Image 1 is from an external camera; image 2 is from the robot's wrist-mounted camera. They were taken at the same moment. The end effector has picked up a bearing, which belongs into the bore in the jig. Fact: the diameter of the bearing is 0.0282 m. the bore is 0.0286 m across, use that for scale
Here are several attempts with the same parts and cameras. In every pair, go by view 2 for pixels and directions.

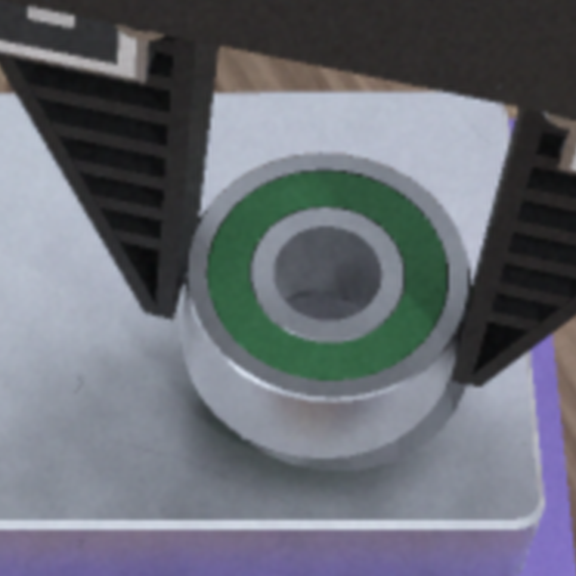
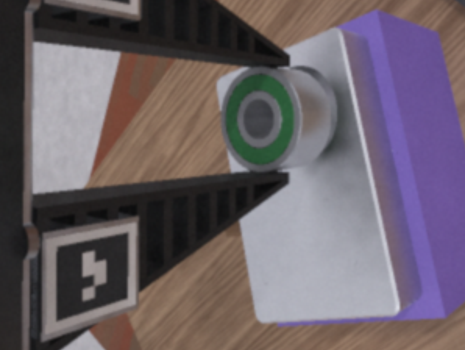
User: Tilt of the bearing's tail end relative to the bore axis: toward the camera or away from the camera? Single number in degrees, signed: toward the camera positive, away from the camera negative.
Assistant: 3
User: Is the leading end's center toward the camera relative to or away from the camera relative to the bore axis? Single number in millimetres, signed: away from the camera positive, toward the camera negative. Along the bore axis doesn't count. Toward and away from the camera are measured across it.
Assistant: -2
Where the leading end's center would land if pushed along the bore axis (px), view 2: (303, 119)
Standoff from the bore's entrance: 6 mm

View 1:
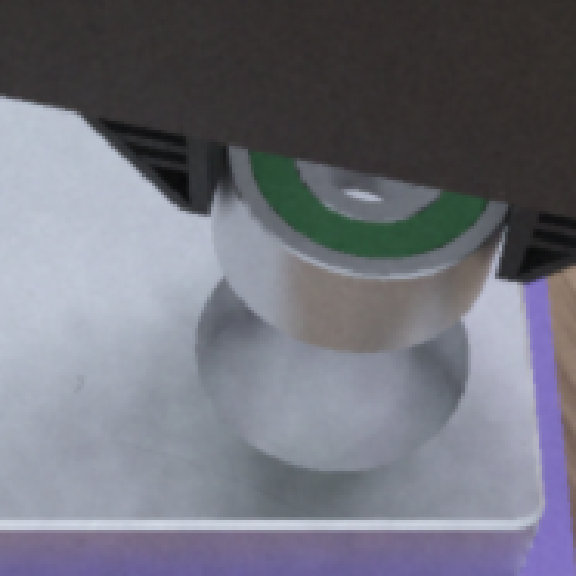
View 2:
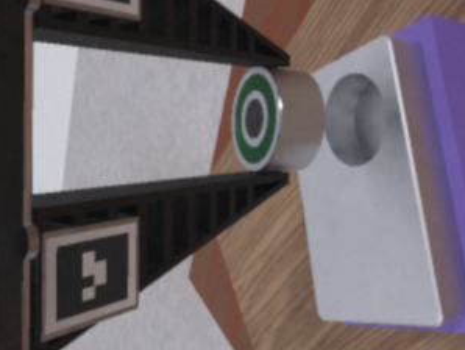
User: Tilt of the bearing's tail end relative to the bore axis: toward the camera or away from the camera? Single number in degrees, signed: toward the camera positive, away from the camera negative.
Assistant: -3
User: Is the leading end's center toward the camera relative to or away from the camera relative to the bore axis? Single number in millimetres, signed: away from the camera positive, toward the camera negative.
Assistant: 3
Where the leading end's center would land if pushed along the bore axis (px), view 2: (347, 120)
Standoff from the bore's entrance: 19 mm

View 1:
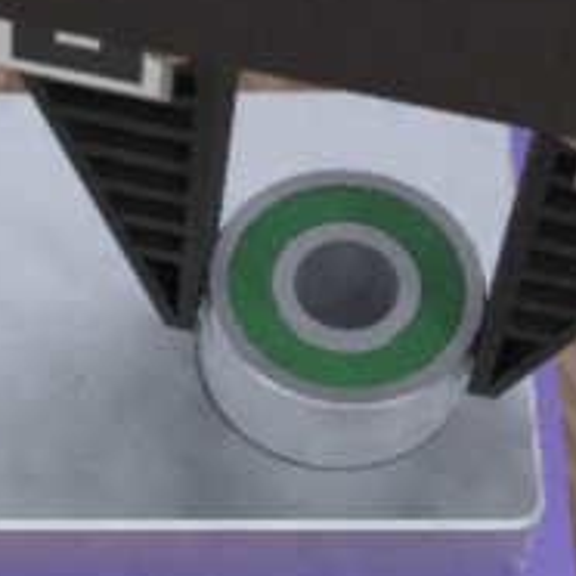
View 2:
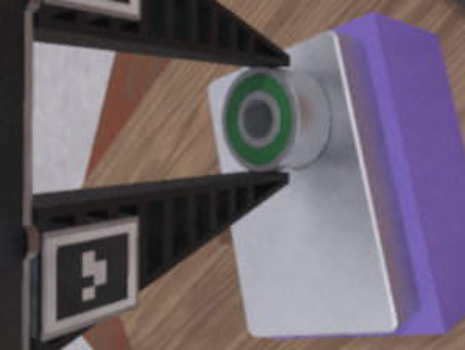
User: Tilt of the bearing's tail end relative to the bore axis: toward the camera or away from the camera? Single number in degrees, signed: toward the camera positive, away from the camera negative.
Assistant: 0
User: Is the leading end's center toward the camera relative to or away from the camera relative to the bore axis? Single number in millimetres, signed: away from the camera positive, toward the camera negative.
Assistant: 0
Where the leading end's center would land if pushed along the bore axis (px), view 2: (291, 119)
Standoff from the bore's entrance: 0 mm
